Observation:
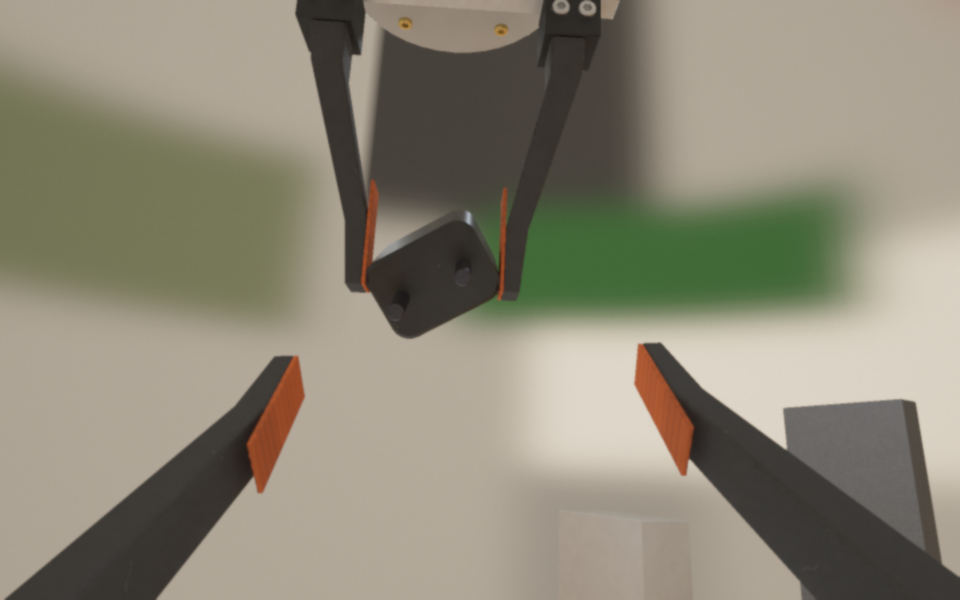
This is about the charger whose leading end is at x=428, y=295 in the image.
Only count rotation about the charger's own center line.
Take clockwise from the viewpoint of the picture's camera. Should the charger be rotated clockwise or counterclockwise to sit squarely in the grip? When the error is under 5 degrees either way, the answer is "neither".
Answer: Clockwise
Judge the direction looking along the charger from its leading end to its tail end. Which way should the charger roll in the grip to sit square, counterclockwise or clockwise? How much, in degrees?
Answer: Clockwise, 31.0 degrees
